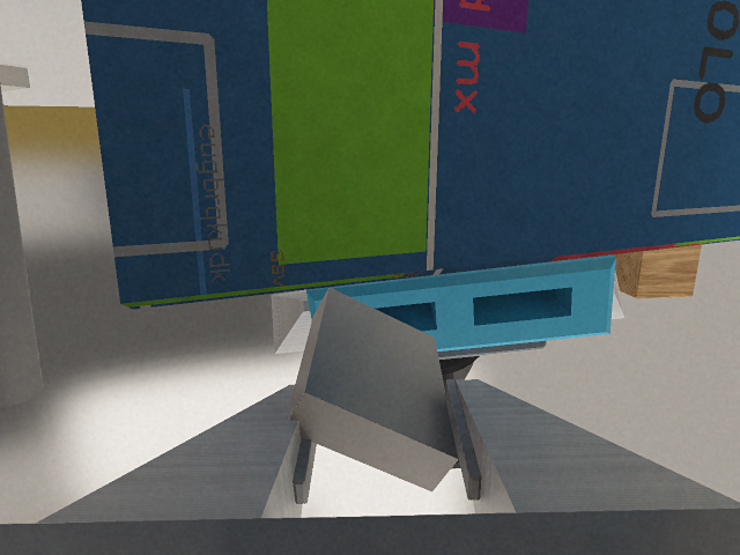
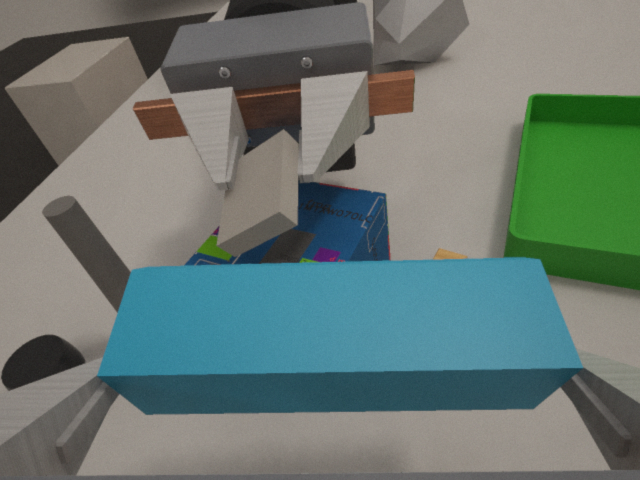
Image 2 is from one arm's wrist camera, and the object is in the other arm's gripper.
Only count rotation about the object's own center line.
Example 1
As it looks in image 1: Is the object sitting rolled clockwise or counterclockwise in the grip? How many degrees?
clockwise, 30 degrees
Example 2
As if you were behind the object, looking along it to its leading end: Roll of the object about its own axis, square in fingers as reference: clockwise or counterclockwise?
clockwise
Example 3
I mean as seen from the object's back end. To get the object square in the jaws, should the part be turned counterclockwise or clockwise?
counterclockwise
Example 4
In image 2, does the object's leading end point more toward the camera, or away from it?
toward
